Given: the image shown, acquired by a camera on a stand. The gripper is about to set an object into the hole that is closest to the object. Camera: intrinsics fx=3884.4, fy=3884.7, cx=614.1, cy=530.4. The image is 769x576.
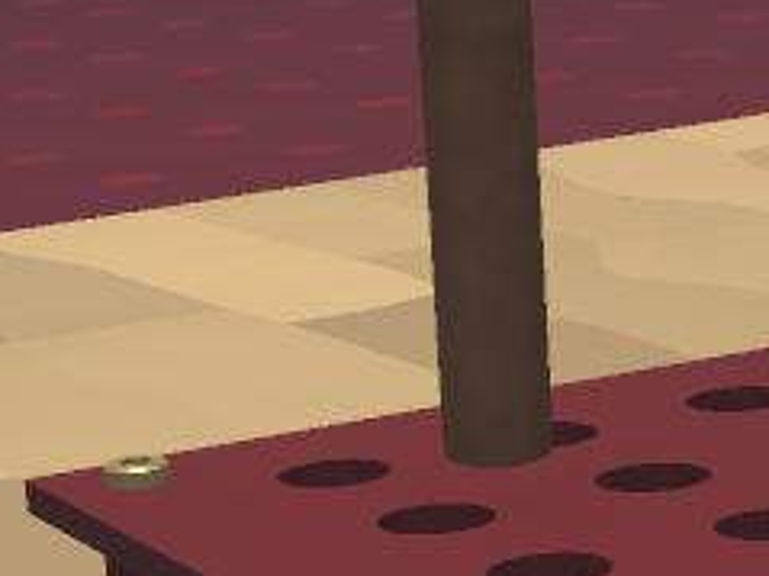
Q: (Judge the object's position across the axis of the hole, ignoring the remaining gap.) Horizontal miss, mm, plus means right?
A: 4.0 mm
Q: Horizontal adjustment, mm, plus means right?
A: -4.0 mm
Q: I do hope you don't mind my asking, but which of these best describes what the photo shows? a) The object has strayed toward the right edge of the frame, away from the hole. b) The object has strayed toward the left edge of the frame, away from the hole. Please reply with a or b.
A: a
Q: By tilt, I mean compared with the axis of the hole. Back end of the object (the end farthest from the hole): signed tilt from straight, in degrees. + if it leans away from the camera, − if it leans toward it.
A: -7°
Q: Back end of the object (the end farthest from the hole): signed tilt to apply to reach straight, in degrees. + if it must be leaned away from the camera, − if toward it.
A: 7°
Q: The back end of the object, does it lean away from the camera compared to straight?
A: No
